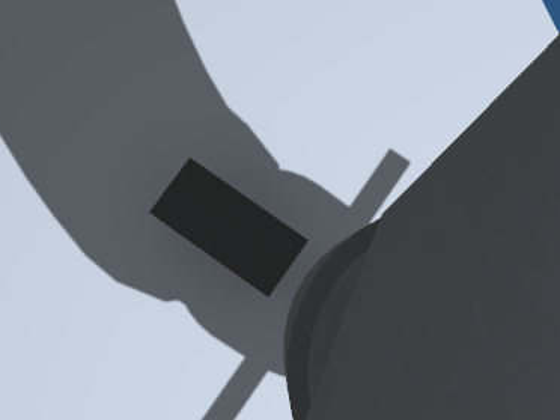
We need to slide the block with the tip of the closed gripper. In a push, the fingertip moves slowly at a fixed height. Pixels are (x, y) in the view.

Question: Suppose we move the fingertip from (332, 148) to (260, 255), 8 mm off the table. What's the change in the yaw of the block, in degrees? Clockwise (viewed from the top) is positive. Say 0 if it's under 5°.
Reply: 42
